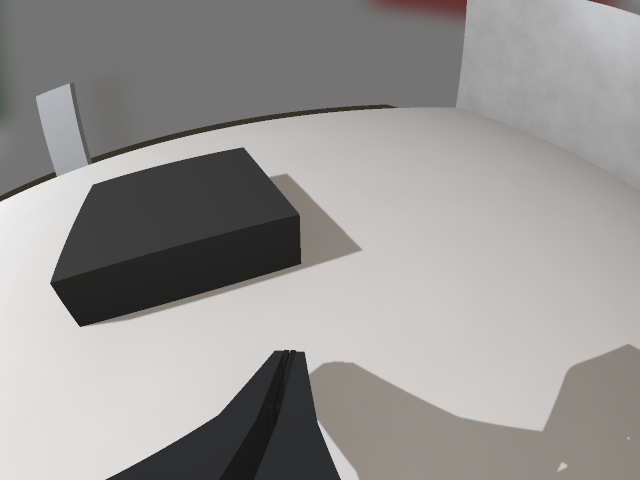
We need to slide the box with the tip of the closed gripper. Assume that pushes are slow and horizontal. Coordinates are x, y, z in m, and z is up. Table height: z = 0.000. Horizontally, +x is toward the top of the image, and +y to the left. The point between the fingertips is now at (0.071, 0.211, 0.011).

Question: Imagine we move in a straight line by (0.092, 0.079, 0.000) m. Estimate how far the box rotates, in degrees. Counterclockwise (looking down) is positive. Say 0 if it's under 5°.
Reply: 0
